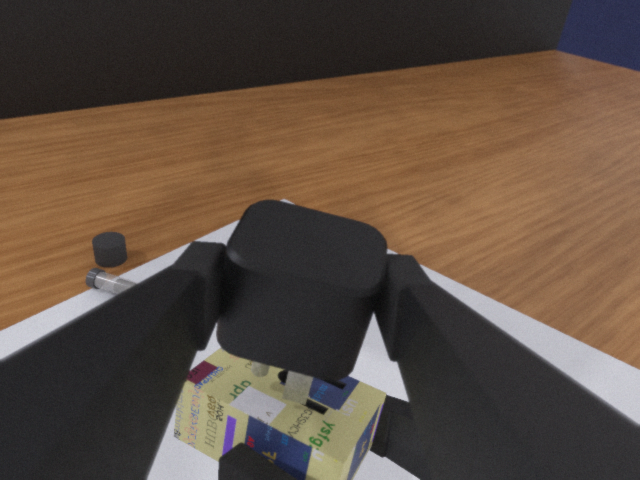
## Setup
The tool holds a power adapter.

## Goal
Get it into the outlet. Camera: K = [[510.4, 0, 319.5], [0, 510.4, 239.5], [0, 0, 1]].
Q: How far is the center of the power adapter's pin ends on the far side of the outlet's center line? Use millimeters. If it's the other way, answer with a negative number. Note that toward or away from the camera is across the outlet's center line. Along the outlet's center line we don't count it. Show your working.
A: Leading end at (280, 376), outlet at (306, 385)
Gap along the axis ≈ 3.8 mm
Pushed straight in, it lands at (278, 388)
Its miss has a component of 8.3 px toward the camera
Scale that way ≈ 2.32 px/mm
Offset = 8.3 / 2.32 = 3.6 mm
Final answer: -3.6
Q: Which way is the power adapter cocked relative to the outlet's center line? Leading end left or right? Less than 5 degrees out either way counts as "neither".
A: neither
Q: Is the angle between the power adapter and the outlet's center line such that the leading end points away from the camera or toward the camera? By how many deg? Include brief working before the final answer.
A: If it were straight, the power adapter would be seen about 53° from end-on
It's seen about 40° from end-on
Its tail end leans 53 - 40 = 13° toward the camera, so its leading end points away from the camera
Final answer: away, 13 degrees
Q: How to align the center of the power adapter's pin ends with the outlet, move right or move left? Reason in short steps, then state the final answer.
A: Leading end at (280, 376), outlet at (306, 385)
Gap along the axis ≈ 3.8 mm
Pushed straight in, it lands at (278, 388)
Its miss has a component of 27.4 px left
Scale that way ≈ 3.6 px/mm
Offset = 27.4 / 3.6 = 7.6 mm
Final answer: right
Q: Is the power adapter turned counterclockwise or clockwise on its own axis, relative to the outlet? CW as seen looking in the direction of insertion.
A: counterclockwise
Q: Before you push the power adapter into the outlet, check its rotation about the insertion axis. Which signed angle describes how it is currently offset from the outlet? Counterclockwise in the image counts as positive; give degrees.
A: +19°
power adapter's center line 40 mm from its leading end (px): (306, 262)
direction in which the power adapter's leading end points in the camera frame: [-0.19, 0.80, 0.57]
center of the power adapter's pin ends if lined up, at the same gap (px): (309, 374)
